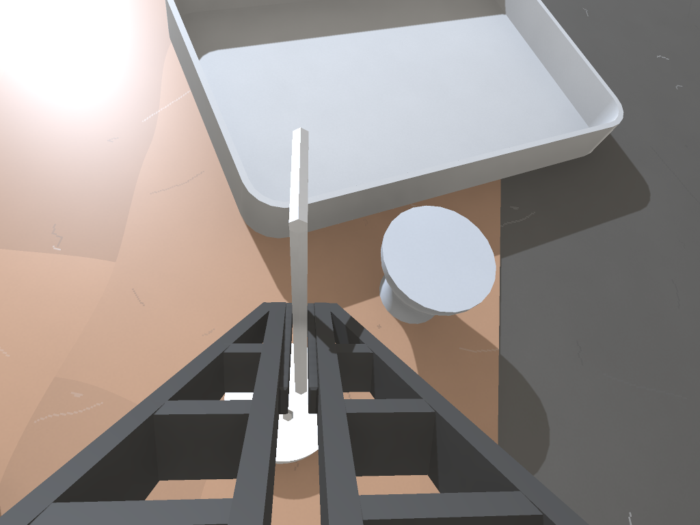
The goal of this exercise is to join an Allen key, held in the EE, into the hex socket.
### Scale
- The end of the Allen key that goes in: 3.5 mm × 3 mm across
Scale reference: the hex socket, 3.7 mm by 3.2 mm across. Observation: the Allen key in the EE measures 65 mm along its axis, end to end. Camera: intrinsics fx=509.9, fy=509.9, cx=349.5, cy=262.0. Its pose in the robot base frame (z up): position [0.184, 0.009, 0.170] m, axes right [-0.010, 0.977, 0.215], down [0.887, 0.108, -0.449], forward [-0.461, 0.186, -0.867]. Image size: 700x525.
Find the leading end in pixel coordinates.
(301, 389)
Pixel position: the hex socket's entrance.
(288, 415)
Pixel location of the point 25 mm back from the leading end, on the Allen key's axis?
(300, 339)
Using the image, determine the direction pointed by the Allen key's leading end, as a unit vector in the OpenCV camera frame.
[-0.07, 0.63, 0.77]
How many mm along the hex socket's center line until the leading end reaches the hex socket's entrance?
Can't tell exactly when looking along the axis: probably 24 to 42 mm. A look from the side would settle it.
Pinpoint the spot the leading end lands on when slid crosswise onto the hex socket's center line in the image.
(301, 393)
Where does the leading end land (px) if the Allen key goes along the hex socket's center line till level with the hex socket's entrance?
(288, 411)
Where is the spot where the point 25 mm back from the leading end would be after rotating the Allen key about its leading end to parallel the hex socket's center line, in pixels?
(316, 362)
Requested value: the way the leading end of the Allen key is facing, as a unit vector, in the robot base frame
[0.20, 0.15, -0.97]
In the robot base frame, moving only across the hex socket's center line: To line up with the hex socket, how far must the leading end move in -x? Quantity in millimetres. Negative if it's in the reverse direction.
-1.0
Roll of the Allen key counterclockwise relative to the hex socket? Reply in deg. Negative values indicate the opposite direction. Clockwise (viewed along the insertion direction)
-6.9
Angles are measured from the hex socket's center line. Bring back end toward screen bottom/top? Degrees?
Toward screen bottom, 11.9°
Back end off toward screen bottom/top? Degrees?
Toward screen top, 11.9°
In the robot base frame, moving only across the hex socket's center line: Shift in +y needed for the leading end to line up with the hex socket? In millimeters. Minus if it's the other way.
+0.1
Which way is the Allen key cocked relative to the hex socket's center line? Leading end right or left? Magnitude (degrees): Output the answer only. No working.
8.3 degrees right
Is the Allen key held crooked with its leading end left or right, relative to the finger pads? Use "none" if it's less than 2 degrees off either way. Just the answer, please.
none
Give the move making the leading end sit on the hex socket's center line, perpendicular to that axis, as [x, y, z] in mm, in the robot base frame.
[1.0, 0.1, 0.0]
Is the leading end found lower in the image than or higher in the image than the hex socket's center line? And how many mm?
1.0 mm higher
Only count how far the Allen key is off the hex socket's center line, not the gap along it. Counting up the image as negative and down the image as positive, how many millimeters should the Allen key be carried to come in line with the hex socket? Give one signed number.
+1.0 mm
